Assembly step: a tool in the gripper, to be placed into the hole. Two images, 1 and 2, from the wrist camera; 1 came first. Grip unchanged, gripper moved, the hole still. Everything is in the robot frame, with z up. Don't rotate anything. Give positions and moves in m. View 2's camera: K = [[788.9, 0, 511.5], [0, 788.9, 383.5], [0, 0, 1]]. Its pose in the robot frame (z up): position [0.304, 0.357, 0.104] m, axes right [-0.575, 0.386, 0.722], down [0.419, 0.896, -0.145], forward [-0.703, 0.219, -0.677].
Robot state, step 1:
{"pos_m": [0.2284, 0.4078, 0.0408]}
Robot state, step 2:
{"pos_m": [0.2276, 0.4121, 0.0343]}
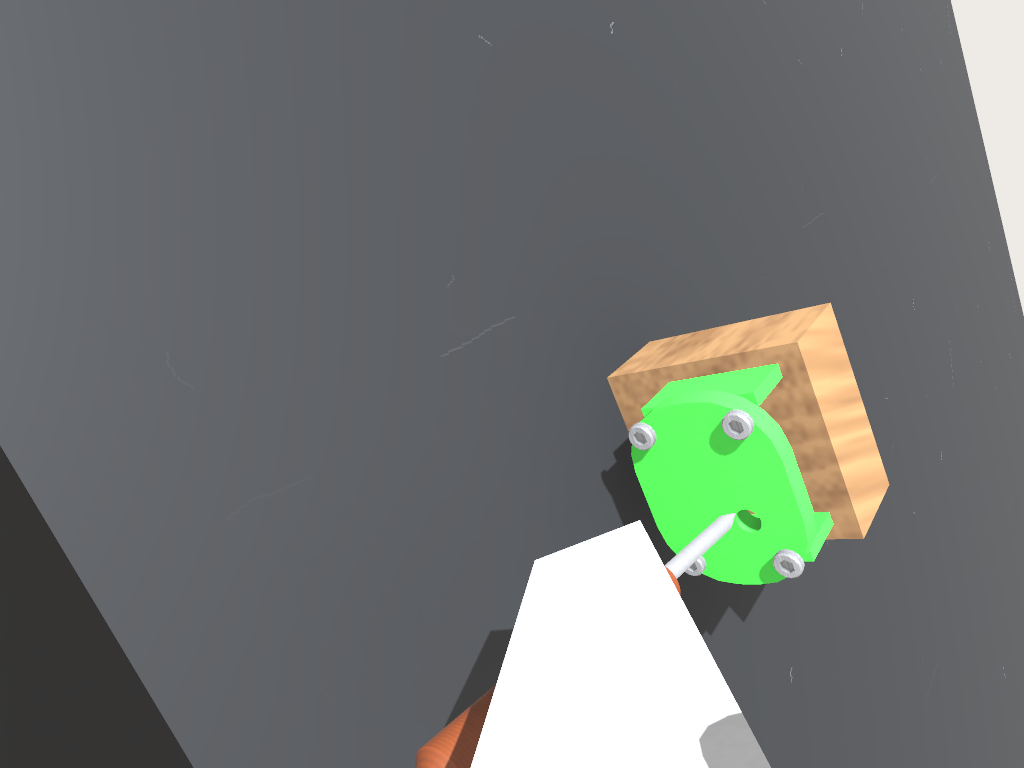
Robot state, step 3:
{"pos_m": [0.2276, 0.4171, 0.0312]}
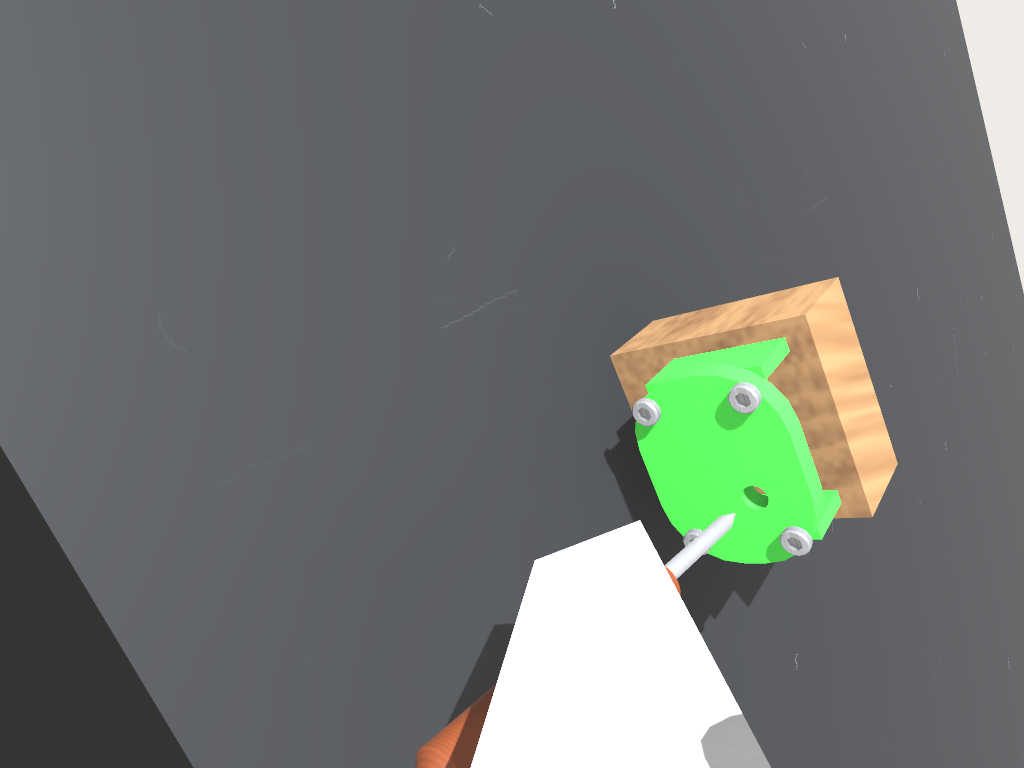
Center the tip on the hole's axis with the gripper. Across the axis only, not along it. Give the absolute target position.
[0.2276, 0.4192, 0.0310]

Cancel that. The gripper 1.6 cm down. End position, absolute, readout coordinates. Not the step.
[0.2276, 0.4171, 0.0152]
